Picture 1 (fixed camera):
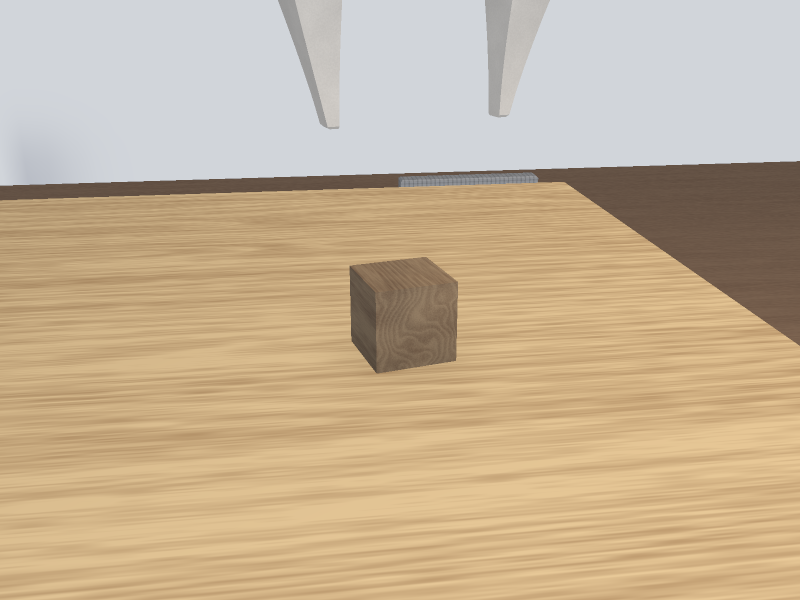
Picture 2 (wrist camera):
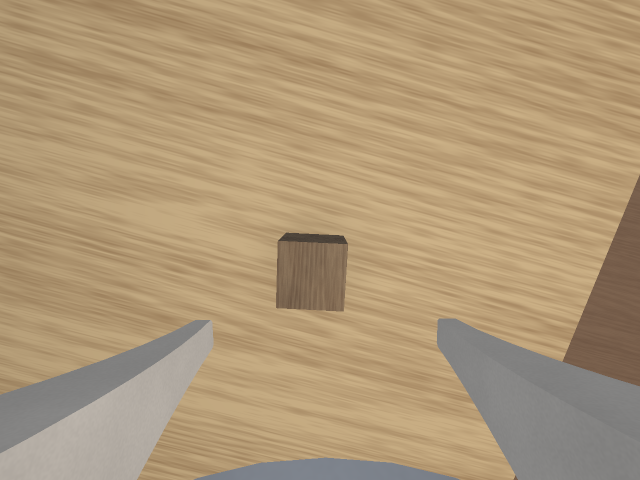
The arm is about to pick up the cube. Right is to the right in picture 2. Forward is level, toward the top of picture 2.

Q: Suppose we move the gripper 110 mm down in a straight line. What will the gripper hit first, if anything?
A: Nothing
